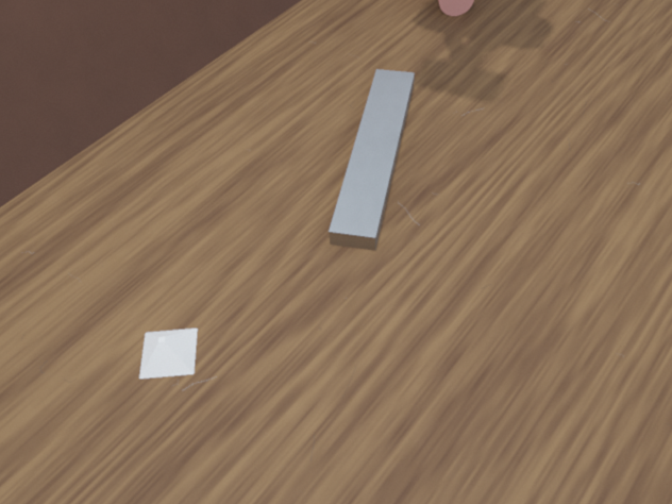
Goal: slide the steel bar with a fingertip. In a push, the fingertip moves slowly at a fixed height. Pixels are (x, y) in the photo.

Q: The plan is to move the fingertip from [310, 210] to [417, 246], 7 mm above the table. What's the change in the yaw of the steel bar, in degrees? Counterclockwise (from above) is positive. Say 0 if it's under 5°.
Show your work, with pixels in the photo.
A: In the photo, it goes mostly right.
The center of mass is at [376, 150].
The push's line passes below the center of mass.
Pushing right, below the center of mass, turns it counterclockwise.
Answer: 31
